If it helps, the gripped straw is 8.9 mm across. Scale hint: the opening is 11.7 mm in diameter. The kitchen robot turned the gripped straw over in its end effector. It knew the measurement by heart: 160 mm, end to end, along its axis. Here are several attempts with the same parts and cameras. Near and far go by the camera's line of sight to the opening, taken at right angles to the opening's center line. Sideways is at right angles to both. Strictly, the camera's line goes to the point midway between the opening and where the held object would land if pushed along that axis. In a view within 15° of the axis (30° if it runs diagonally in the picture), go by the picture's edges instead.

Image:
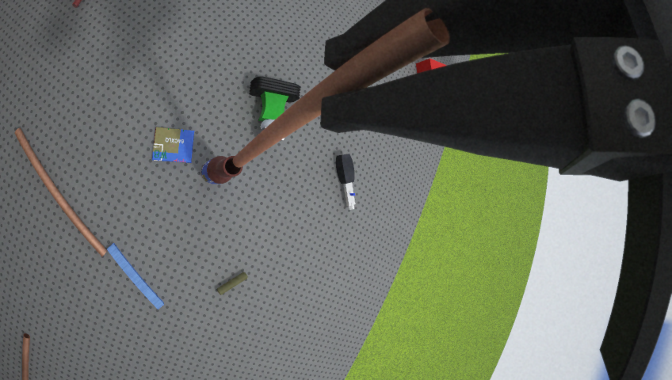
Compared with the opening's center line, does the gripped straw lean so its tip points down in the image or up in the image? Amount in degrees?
down, 6°

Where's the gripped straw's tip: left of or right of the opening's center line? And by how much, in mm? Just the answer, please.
right, 3.2 mm

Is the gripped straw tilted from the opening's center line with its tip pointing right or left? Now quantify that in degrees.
right, 1°

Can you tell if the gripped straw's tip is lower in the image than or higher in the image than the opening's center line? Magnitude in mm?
higher, 3.4 mm

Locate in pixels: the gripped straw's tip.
[238, 161]

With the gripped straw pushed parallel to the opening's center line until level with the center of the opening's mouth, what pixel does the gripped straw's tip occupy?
[237, 161]

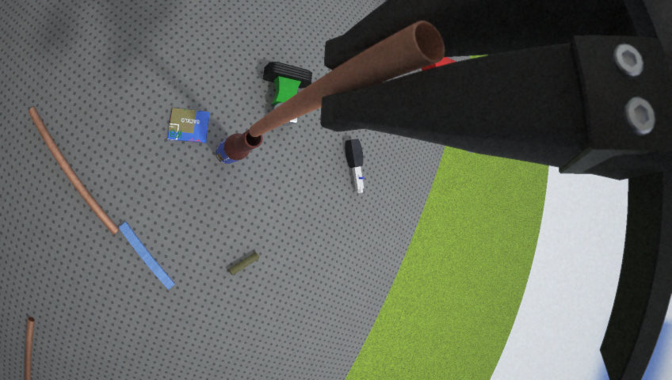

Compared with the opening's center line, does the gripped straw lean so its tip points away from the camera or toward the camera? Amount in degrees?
away, 7°

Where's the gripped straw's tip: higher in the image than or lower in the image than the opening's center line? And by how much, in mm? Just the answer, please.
higher, 4.0 mm

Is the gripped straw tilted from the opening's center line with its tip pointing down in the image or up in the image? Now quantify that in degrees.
0°

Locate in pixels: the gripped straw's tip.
[255, 130]

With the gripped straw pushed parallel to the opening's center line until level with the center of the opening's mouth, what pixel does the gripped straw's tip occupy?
[253, 132]

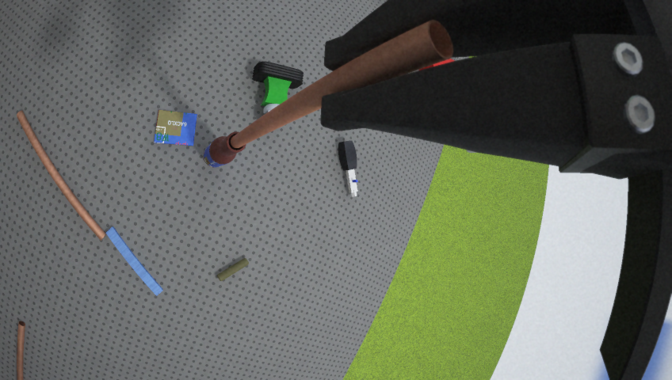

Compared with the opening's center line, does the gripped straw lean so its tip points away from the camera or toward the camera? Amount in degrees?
0°

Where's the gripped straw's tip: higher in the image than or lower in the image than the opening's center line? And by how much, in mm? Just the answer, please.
0.0 mm

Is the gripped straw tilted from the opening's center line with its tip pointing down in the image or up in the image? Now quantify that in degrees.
0°

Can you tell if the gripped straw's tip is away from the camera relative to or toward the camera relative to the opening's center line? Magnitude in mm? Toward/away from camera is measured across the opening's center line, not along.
0.0 mm

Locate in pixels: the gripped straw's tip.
[236, 141]

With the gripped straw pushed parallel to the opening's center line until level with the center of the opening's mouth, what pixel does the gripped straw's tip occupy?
[236, 141]

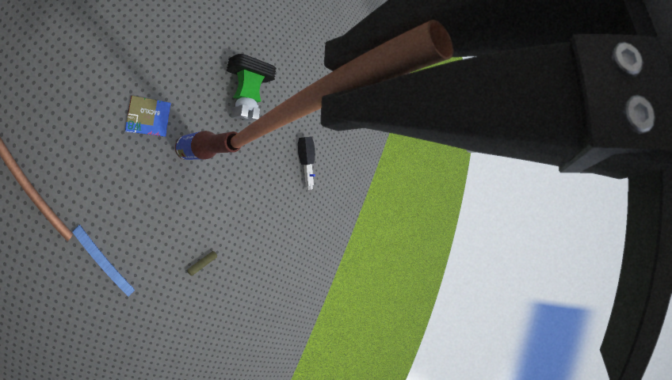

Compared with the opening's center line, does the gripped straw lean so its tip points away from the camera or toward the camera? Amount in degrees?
away, 16°

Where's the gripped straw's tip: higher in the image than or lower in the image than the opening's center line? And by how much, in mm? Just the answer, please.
lower, 0.2 mm

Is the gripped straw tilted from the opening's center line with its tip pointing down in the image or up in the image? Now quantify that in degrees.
down, 7°

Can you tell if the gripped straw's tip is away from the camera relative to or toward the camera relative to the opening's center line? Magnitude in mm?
away, 1.5 mm

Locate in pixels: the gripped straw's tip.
[236, 141]

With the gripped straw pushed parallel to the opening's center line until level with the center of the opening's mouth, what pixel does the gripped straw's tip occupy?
[235, 141]

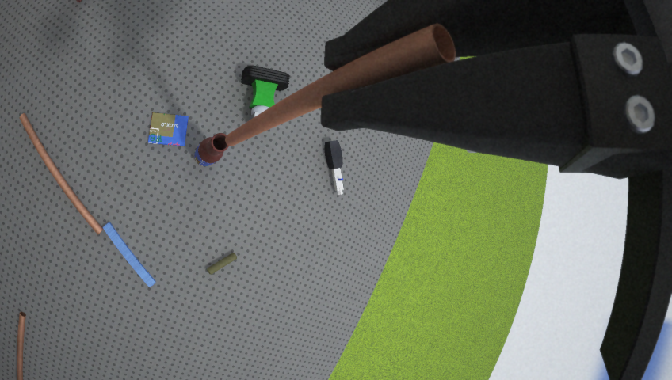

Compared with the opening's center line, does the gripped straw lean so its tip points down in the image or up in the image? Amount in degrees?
up, 1°

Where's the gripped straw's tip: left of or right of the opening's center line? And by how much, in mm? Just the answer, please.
right, 4.1 mm

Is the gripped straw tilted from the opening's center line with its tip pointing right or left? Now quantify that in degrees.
left, 2°

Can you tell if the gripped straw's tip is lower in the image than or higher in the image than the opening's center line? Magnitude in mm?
lower, 0.9 mm

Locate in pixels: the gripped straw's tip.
[231, 139]

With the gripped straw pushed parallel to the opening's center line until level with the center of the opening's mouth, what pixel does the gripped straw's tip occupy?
[225, 143]

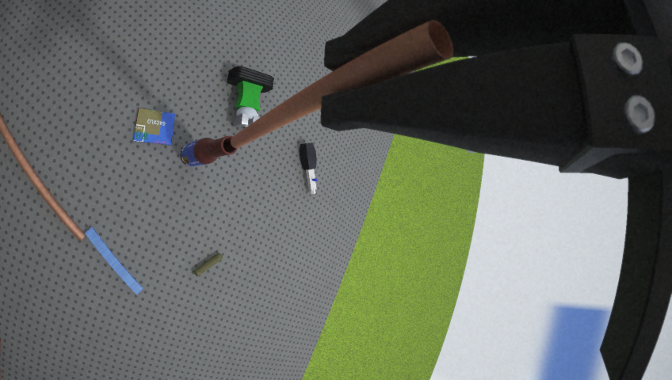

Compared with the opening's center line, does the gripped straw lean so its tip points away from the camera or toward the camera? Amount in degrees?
away, 13°

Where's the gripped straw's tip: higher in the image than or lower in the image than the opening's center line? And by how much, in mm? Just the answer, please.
higher, 1.1 mm

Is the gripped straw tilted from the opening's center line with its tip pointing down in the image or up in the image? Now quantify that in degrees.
down, 5°

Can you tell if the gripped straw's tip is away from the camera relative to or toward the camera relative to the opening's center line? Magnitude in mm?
toward, 3.6 mm

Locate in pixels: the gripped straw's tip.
[236, 141]

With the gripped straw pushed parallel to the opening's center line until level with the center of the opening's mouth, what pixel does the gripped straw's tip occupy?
[225, 144]

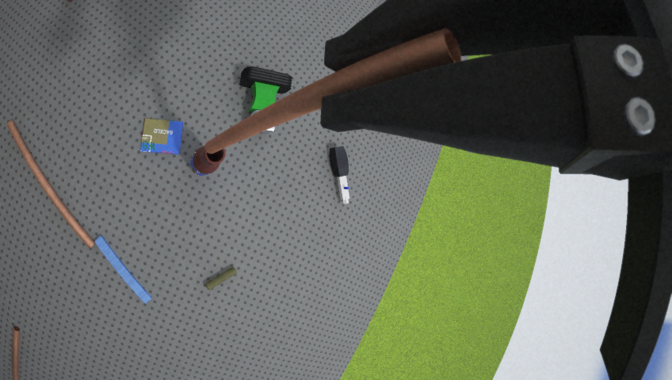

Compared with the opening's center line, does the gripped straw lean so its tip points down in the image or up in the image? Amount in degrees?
down, 2°

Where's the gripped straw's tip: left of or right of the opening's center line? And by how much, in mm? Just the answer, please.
left, 3.4 mm

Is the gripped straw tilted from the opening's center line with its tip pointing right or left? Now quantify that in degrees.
left, 9°

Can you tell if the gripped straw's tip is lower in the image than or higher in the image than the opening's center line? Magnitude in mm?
higher, 3.8 mm

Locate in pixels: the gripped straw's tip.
[210, 147]

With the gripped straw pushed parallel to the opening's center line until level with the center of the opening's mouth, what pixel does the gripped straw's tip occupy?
[210, 147]

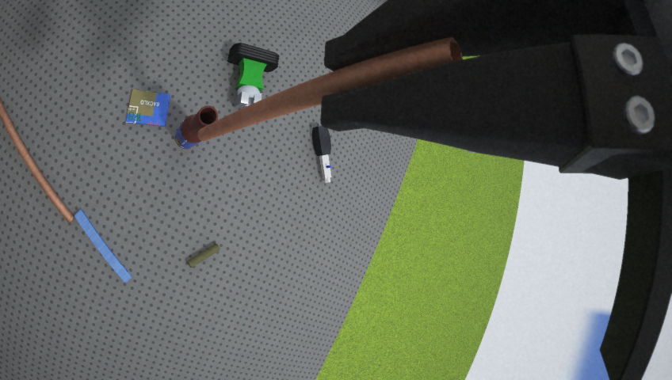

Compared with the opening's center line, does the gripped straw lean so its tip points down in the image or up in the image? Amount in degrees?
up, 1°

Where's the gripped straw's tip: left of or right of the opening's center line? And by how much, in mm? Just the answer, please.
left, 2.5 mm

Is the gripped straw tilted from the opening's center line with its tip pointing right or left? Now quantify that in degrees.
left, 6°

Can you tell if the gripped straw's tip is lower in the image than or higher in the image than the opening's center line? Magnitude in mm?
lower, 13.0 mm

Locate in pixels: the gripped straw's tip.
[203, 134]

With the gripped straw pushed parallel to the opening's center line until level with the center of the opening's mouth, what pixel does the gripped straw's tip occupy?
[203, 134]
